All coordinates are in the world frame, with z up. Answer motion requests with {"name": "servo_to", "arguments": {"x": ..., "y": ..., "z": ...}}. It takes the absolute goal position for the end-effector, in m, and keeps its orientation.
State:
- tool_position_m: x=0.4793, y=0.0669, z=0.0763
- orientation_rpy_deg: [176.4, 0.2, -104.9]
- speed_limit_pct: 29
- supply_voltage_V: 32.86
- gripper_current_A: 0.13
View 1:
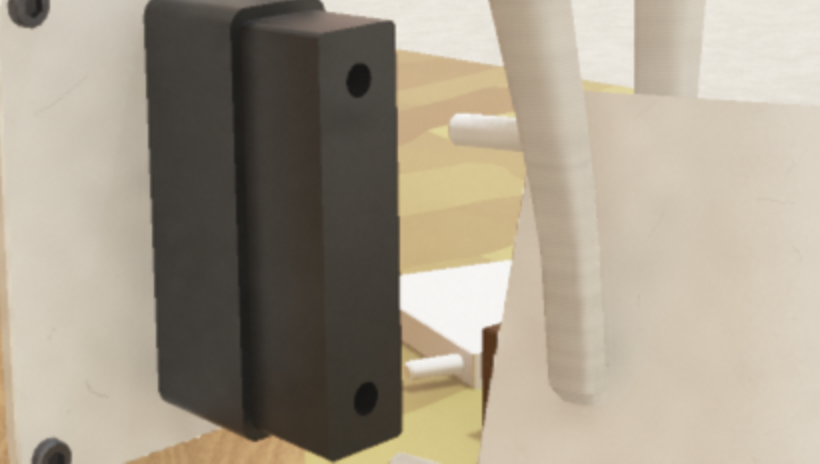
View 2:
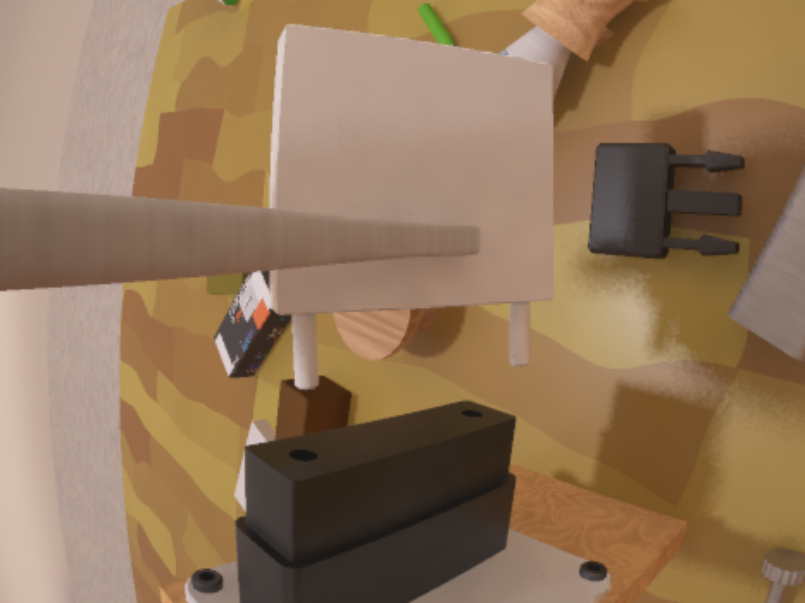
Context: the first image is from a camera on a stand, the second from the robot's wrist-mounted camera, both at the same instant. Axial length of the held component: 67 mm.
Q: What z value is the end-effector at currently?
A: 0.0763
